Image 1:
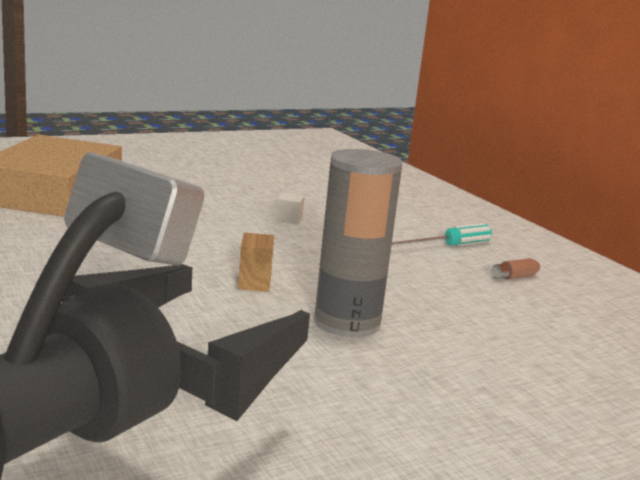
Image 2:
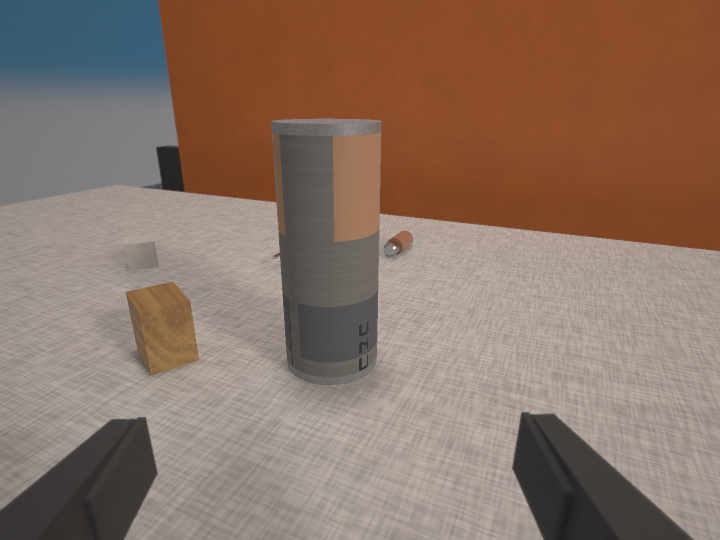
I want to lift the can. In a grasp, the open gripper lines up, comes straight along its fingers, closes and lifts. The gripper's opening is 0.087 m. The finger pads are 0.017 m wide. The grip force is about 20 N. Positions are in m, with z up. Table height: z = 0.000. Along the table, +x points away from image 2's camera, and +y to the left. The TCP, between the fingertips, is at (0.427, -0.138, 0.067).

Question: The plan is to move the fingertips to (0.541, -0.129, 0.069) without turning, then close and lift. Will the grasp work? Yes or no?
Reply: No

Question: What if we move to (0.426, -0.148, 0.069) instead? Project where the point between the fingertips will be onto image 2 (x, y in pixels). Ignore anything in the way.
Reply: (374, 439)

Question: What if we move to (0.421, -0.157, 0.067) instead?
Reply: (415, 462)

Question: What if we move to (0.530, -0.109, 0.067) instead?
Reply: (282, 279)

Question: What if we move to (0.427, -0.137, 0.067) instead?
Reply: (331, 442)
